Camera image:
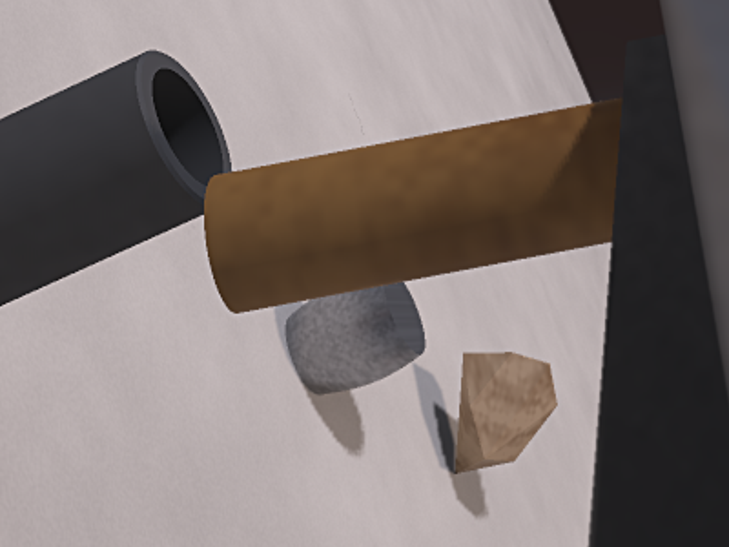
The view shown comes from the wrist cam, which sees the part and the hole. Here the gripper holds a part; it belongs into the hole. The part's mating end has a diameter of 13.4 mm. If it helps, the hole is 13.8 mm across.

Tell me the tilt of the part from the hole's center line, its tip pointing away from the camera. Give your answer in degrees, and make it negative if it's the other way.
-4
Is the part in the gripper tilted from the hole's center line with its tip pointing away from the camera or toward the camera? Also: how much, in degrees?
Toward, 4°
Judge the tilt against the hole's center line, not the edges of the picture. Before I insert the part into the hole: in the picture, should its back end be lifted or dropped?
Lifted
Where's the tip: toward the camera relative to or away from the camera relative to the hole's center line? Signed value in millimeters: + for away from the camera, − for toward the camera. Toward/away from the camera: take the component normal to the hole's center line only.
-15
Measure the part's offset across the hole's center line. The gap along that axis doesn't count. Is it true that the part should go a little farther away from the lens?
Yes
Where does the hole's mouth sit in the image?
(188, 127)
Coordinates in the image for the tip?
(227, 243)
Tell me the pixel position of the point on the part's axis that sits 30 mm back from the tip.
(533, 185)
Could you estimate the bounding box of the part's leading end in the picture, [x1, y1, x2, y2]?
[203, 174, 249, 312]
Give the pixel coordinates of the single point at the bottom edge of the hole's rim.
(215, 185)
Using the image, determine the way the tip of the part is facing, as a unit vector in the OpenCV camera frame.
[-0.98, 0.19, 0.00]
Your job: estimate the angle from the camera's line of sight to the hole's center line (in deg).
69°
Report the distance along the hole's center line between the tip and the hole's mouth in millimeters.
4 mm
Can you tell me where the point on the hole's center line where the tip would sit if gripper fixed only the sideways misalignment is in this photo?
(225, 110)
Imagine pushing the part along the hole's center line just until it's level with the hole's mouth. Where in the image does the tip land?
(187, 261)
